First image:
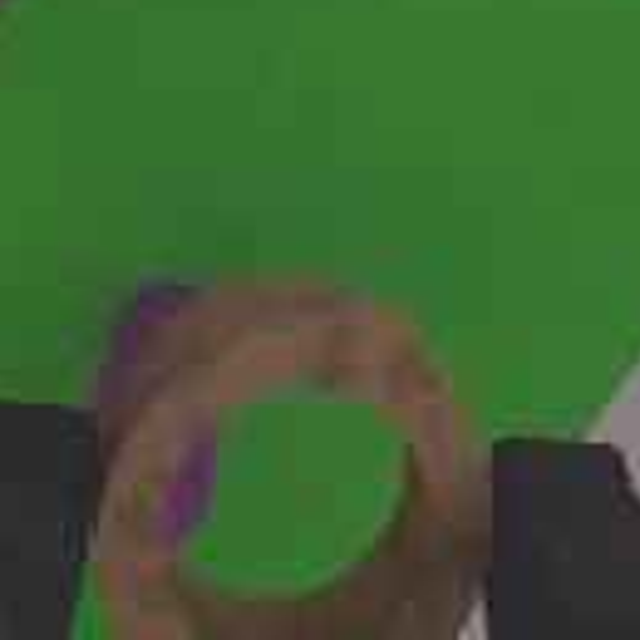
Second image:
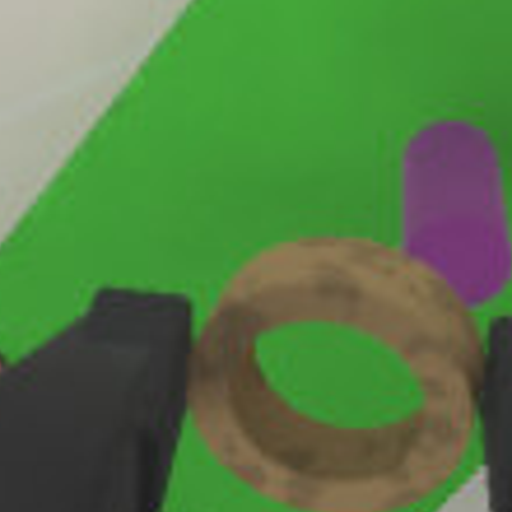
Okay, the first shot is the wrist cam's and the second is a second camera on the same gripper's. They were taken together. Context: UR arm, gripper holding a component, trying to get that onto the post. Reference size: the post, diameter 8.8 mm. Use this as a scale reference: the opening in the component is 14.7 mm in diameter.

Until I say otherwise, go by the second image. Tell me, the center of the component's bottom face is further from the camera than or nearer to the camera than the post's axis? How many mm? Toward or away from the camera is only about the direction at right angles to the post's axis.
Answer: 4.2 mm further
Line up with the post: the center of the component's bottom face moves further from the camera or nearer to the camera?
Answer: Nearer
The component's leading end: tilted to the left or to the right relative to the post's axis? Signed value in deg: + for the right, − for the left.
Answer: 10
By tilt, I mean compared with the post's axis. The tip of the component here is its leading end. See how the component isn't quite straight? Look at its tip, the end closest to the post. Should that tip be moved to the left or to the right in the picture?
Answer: Left
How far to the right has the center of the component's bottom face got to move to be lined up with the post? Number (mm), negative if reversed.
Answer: 8.9
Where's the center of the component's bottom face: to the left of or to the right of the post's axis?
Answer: Left
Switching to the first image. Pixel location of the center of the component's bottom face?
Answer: (279,465)
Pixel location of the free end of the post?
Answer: (139,482)
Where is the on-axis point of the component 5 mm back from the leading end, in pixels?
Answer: (291,508)
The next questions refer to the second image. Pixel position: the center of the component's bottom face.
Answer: (347,352)
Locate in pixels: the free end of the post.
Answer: (458,263)
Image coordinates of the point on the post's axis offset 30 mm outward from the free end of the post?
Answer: (477,476)
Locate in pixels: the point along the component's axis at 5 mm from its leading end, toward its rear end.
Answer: (333,386)
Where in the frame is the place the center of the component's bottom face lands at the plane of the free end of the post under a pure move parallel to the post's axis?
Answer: (349,309)
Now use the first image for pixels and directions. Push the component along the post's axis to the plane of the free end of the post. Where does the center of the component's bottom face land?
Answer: (283,409)
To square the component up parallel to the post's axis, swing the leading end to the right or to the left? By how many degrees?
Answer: 10° right
